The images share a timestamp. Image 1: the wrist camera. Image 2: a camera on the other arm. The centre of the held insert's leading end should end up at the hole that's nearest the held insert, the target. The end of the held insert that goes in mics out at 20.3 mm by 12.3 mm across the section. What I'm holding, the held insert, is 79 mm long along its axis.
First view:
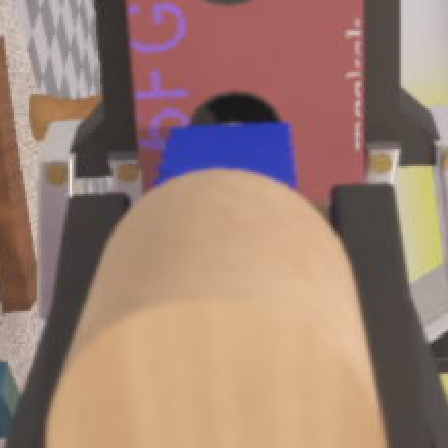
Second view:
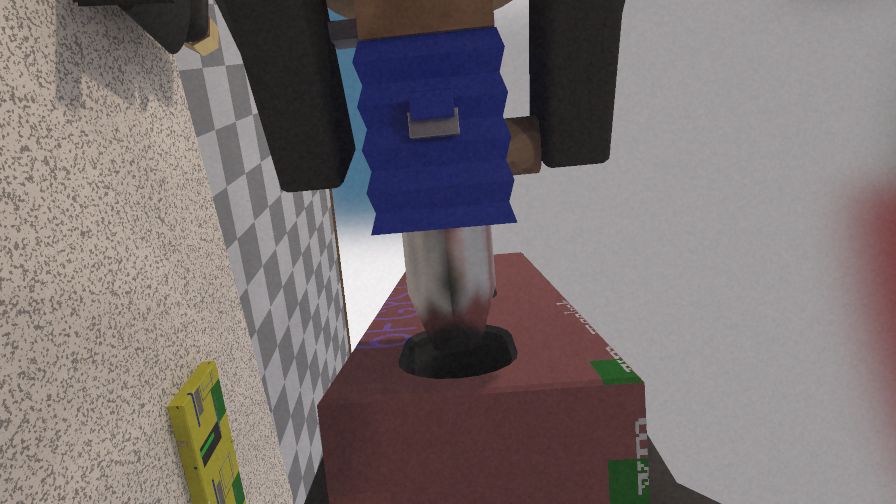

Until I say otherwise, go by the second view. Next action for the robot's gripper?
It's lined up and straight, so guide it straight in.
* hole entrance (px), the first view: [236, 161]
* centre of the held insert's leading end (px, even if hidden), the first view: [236, 163]
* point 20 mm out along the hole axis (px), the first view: [233, 208]
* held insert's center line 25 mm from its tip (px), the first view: [232, 225]
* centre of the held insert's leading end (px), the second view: [457, 339]
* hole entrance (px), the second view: [457, 347]
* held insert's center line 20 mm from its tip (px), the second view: [445, 205]
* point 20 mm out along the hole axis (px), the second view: [445, 213]
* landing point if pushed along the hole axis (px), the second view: [457, 347]
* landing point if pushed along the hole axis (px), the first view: [236, 161]
